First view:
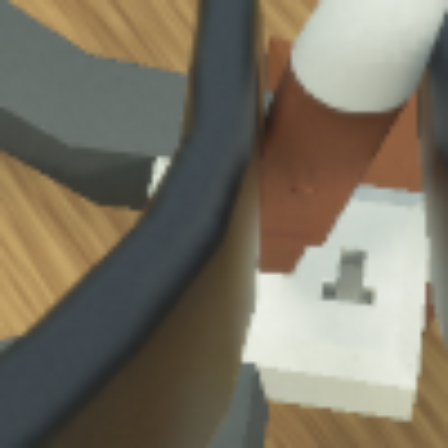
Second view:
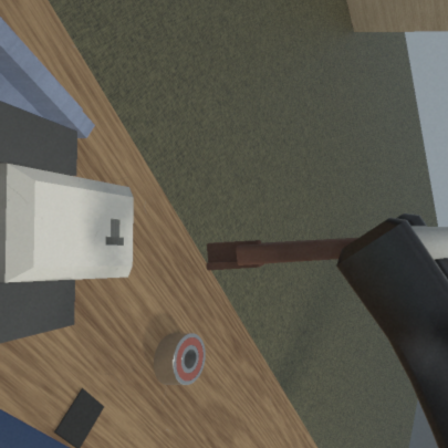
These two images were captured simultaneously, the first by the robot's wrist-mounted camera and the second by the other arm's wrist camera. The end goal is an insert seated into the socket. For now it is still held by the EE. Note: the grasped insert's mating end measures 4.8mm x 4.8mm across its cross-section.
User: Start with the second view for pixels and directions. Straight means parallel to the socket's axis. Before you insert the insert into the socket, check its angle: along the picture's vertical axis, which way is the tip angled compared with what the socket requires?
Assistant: Down
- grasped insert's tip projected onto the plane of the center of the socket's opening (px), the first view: [270, 312]
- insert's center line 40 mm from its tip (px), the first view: [370, 35]
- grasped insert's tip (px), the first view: [264, 245]
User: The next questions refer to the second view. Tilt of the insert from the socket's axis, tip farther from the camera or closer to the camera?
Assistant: closer
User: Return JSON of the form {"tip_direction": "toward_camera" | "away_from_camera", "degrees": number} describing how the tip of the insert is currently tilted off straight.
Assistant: {"tip_direction": "toward_camera", "degrees": 11}
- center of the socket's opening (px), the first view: [350, 274]
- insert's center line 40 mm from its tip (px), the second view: [432, 242]
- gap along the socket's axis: 21.2 mm
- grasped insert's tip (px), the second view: [209, 256]
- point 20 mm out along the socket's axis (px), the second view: [222, 233]
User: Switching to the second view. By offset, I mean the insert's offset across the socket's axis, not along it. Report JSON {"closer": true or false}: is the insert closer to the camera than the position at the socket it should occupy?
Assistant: {"closer": true}
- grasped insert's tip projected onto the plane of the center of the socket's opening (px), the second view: [87, 255]
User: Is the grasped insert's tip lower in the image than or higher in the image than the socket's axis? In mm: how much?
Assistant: lower, 4.4 mm
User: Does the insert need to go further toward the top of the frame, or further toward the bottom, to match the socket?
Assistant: Further toward the top
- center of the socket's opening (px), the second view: [115, 232]
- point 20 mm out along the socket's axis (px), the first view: [354, 208]
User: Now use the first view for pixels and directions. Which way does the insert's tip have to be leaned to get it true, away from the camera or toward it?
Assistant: Away
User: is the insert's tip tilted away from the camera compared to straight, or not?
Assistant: no
